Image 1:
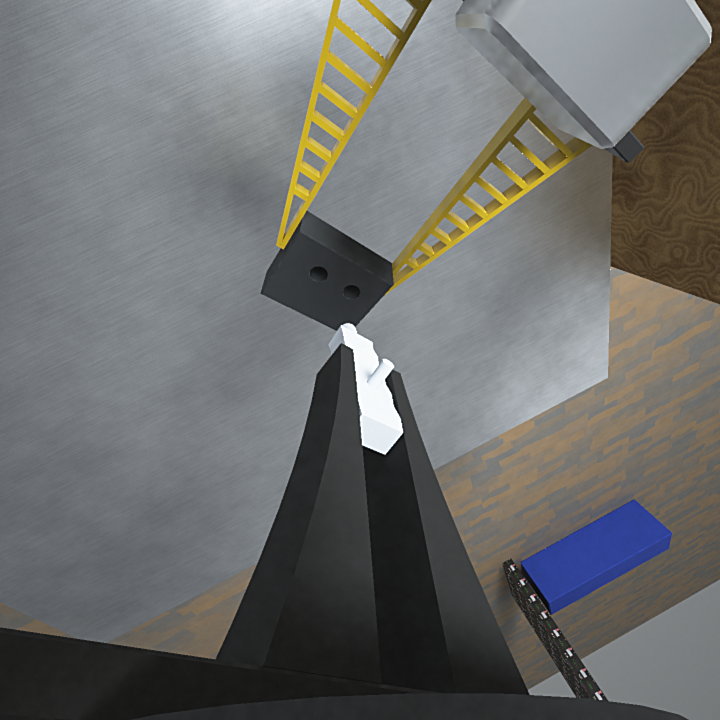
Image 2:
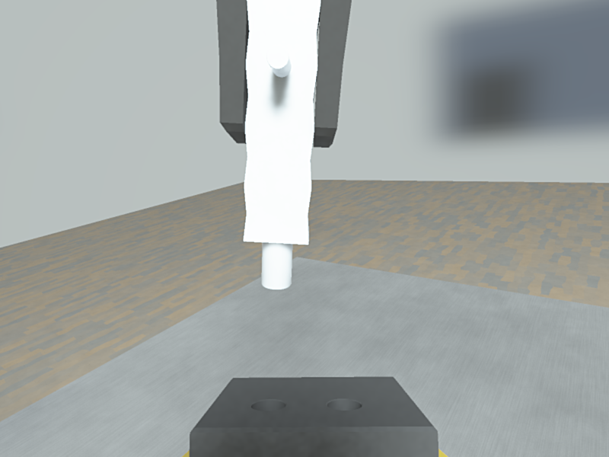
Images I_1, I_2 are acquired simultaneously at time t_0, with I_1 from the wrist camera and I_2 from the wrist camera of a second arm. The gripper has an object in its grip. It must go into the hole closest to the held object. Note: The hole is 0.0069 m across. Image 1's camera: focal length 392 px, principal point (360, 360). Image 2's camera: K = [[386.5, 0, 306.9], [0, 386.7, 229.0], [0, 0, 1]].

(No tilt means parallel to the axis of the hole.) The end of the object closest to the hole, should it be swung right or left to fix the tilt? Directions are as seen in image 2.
It should be swung right.

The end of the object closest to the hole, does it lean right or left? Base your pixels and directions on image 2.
It leans left.

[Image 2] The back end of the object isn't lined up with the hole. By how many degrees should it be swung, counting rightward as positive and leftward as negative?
-2°

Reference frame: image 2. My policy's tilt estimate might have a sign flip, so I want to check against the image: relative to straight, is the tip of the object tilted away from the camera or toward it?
The tip is tilted away from the camera.

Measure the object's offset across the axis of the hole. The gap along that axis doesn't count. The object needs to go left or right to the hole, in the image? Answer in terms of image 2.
Left

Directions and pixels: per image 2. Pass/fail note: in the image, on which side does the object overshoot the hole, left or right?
Right

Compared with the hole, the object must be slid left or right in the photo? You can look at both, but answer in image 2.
Left
